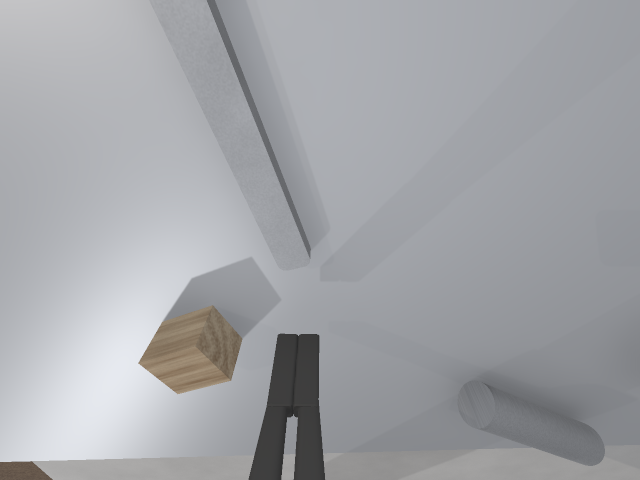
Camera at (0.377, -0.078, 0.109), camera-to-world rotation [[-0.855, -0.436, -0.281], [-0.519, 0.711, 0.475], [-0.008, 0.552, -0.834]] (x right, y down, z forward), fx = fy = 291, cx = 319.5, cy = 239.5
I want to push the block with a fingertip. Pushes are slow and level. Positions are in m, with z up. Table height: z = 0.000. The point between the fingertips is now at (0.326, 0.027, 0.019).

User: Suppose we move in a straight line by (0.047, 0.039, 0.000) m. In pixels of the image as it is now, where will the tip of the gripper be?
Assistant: (177, 350)

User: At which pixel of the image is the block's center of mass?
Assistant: (195, 349)

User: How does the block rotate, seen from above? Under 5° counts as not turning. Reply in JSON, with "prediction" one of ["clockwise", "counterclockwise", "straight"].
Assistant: {"prediction": "counterclockwise"}

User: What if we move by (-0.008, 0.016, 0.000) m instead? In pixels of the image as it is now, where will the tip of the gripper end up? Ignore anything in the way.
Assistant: (298, 362)

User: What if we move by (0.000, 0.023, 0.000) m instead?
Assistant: (276, 364)

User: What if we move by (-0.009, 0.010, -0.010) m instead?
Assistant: (305, 339)

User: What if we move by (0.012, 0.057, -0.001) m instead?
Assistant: (231, 387)

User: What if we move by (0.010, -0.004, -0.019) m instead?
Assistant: (288, 297)
